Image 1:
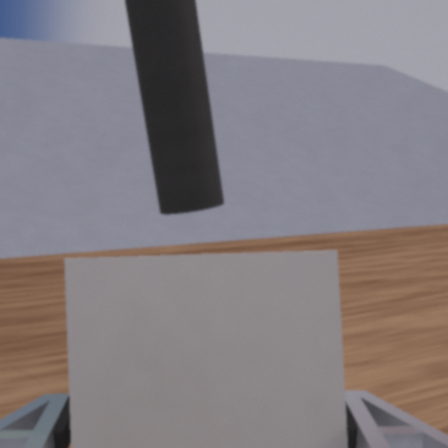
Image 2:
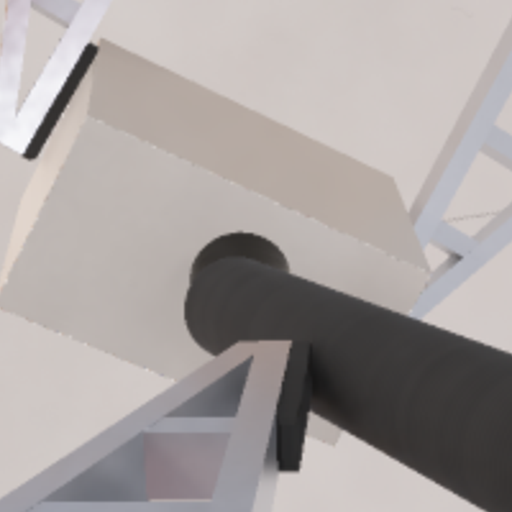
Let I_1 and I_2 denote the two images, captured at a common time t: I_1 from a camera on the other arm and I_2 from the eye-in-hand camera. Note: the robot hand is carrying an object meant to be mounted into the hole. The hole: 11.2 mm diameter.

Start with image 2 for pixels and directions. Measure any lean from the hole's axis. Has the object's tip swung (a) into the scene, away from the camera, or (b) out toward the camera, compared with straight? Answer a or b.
a
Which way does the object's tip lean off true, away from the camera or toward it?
Away
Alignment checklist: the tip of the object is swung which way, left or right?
left
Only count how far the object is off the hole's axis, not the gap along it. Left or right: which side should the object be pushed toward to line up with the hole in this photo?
right
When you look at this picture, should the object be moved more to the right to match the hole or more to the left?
right
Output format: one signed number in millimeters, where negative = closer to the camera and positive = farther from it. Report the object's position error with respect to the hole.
-0.7
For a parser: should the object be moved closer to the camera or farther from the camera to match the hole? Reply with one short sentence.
It should be moved farther from the camera.
